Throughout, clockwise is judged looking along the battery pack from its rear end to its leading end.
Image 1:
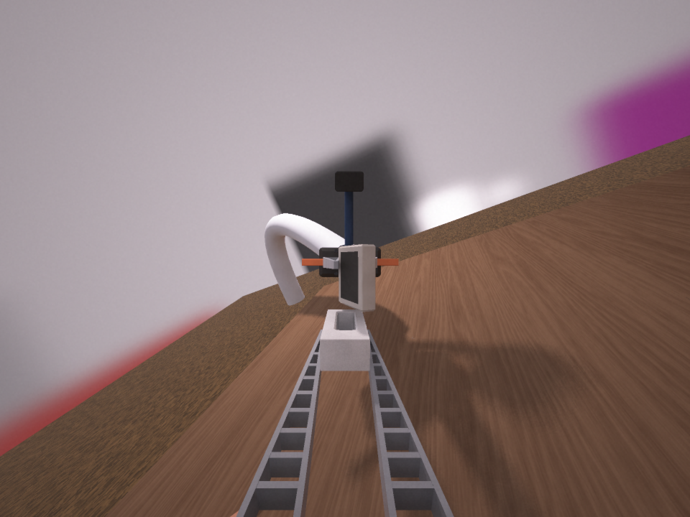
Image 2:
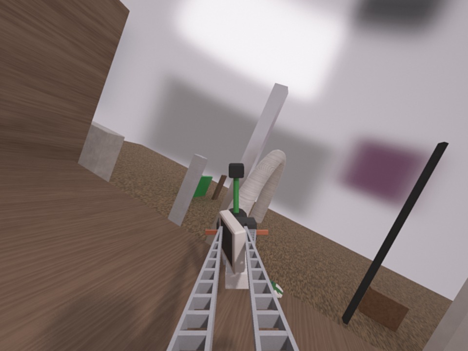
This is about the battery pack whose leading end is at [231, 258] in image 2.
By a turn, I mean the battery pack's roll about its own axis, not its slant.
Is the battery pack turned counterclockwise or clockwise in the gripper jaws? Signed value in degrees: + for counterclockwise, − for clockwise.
22
